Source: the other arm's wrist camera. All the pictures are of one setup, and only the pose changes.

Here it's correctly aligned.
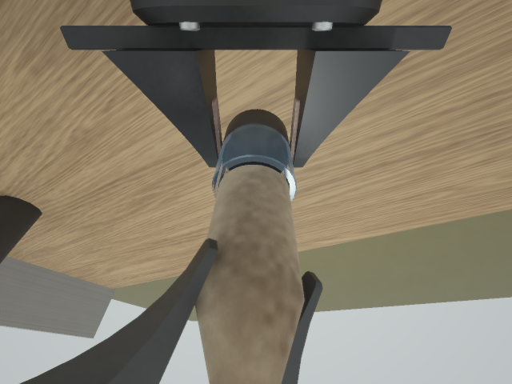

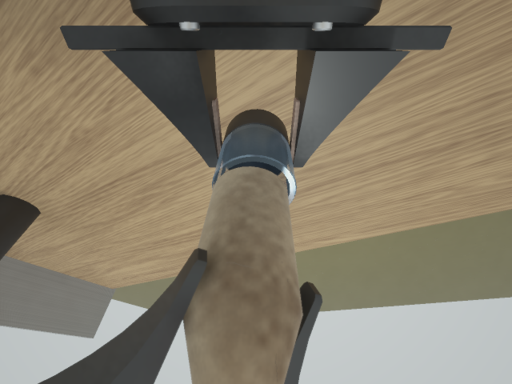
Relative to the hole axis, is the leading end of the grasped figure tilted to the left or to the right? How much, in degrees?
0 deg
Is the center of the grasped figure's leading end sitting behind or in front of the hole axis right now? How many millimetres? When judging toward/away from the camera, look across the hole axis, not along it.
in front, 2 mm
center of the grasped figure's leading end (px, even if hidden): (250, 195)

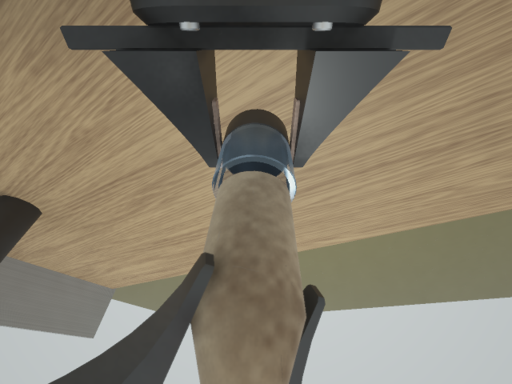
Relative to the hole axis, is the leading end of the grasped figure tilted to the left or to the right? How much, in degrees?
0 deg
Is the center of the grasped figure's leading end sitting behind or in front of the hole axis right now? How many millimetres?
0 mm
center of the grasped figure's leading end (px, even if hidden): (253, 199)

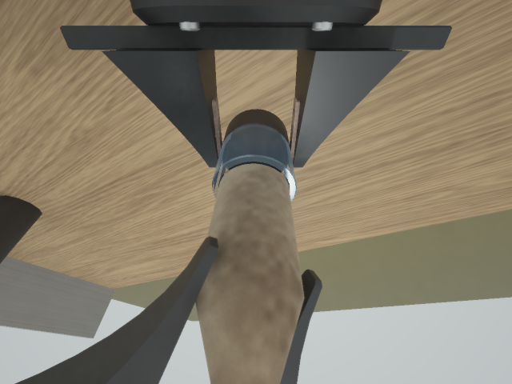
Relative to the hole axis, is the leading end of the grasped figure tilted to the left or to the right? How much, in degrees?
0 deg
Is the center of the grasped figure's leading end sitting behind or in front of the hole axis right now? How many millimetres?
0 mm
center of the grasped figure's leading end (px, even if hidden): (254, 191)

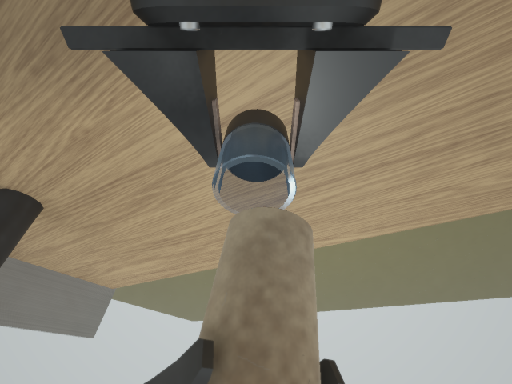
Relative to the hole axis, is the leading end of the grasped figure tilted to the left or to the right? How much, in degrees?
right, 6 deg
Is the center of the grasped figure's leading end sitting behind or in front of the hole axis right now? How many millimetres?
behind, 1 mm
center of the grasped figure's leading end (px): (269, 231)

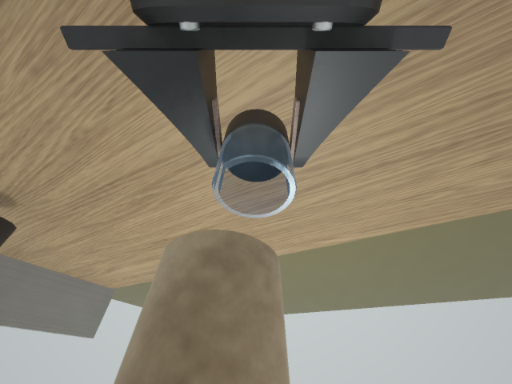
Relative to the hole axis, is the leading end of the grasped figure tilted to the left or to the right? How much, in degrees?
left, 1 deg
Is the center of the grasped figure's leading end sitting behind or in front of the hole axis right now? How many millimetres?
in front, 7 mm
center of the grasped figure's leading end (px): (222, 263)

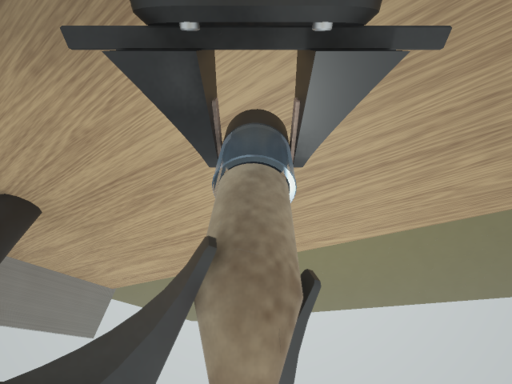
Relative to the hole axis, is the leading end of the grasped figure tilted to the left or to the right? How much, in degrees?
0 deg
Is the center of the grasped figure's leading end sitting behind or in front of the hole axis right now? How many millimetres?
0 mm
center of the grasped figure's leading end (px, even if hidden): (253, 191)

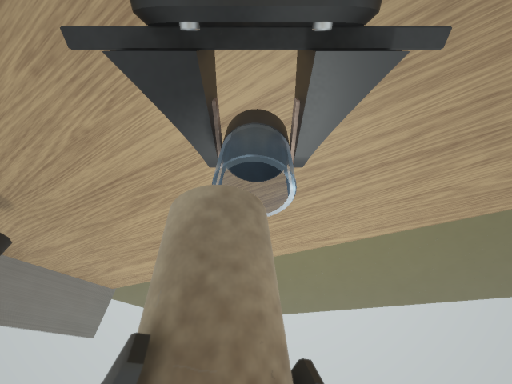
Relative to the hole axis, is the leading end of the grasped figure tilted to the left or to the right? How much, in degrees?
left, 7 deg
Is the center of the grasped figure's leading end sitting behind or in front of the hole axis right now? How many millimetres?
in front, 7 mm
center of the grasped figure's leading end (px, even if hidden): (219, 217)
